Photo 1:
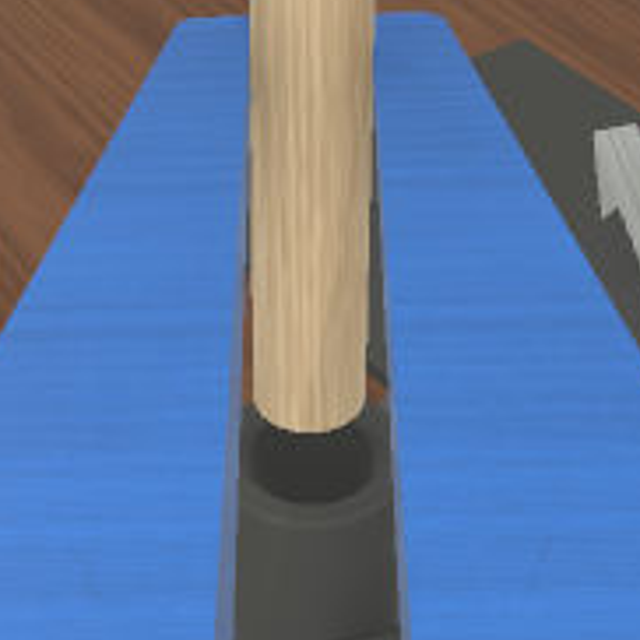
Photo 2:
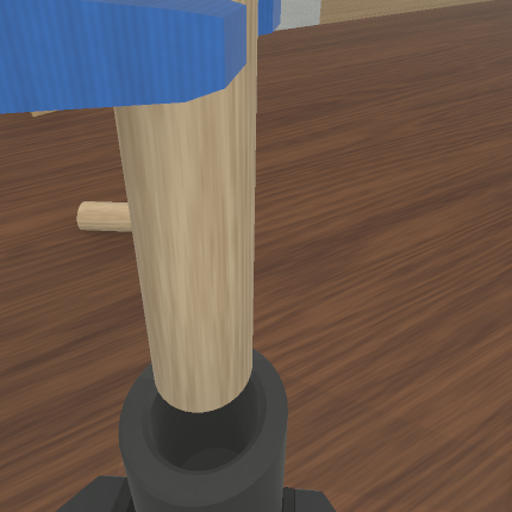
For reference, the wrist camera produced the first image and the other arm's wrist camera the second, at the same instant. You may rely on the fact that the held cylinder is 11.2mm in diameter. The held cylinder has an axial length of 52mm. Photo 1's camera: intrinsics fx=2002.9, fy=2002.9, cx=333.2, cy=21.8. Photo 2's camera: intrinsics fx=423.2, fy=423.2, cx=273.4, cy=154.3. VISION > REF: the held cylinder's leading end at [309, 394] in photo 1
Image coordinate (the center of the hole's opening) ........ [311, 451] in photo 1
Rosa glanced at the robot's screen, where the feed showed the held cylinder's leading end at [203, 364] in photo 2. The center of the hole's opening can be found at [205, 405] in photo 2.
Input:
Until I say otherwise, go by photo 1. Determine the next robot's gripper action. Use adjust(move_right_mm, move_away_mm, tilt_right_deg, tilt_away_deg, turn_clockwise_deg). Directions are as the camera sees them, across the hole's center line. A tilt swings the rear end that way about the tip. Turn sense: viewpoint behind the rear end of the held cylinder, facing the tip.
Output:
adjust(0.3, -0.1, 0, -1, 0)
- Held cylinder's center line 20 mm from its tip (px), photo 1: [310, 232]
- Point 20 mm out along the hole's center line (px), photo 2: [195, 284]
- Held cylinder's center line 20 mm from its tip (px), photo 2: [194, 224]
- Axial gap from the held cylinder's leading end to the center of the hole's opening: 7.5 mm
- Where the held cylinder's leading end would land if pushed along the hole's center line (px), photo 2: [207, 403]
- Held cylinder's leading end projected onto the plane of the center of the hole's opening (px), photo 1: [308, 450]

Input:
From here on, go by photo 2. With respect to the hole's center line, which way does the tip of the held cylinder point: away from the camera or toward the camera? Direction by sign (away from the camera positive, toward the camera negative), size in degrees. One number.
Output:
0

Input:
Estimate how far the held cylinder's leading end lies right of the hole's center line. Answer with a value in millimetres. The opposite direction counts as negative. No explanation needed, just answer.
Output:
0.2

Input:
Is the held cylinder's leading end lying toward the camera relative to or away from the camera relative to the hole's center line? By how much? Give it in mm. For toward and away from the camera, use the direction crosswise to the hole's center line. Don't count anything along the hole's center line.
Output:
0.2 mm away

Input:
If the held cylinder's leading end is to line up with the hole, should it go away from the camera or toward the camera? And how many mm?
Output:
0.2 mm toward
